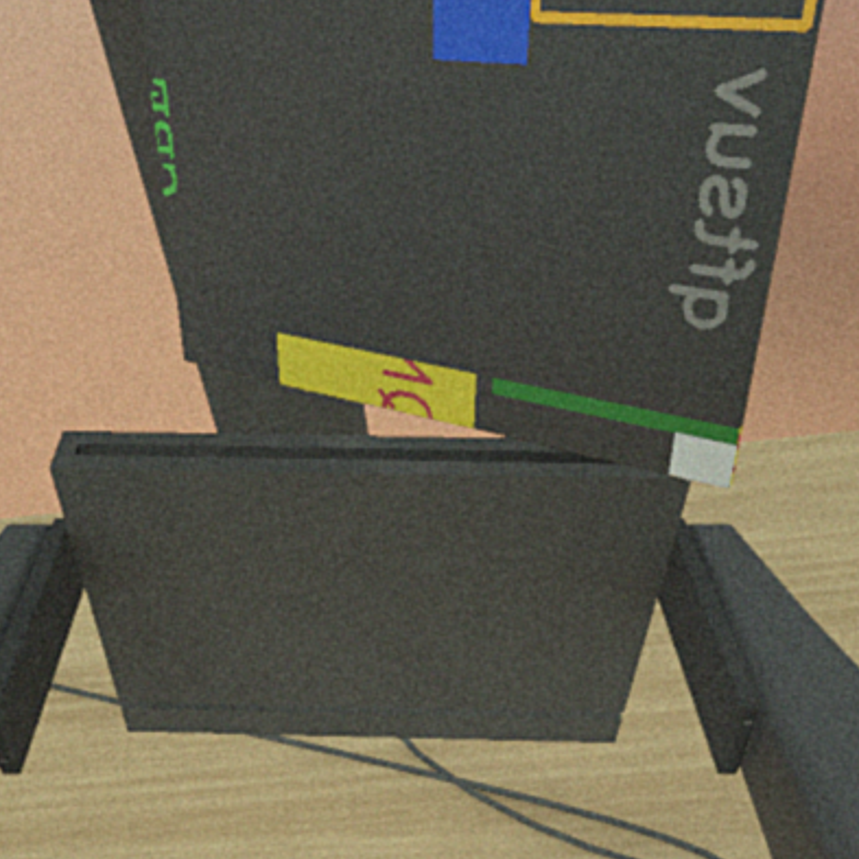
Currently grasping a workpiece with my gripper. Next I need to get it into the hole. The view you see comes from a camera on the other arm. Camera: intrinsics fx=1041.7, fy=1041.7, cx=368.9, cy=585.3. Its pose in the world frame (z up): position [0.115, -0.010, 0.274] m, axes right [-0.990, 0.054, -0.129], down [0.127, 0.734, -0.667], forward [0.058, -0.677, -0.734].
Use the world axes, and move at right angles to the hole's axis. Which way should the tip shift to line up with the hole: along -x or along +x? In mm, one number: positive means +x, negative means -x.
5
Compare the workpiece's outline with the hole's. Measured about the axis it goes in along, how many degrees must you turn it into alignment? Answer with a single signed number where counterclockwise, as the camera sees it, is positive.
+30 degrees
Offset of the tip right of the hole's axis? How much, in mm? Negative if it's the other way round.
5
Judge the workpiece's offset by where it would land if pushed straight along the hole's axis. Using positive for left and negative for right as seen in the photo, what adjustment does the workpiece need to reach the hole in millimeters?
+5 mm
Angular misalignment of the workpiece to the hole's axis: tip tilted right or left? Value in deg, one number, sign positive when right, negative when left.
1
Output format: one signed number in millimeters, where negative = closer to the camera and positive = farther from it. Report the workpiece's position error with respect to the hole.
-1
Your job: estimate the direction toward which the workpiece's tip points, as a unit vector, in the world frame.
[0.12, 0.25, -0.96]
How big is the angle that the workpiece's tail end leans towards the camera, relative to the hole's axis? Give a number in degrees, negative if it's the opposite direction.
-14
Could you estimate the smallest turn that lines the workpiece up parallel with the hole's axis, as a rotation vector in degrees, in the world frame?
[-14, 0, -2]
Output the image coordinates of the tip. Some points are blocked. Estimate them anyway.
(422, 415)
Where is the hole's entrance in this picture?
(369, 454)
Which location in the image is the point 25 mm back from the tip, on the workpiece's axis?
(425, 106)
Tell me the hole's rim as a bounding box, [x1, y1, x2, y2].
[80, 443, 660, 464]
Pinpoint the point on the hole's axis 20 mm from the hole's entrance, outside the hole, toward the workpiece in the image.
(367, 256)
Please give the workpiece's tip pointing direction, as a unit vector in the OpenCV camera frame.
[0.02, 0.84, 0.54]
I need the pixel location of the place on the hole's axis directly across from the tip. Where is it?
(368, 405)
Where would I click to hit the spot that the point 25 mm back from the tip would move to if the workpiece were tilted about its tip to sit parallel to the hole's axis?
(433, 130)
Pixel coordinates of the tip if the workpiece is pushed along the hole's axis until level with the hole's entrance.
(420, 464)
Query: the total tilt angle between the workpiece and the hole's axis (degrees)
14°
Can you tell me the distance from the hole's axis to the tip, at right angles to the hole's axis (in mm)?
5 mm
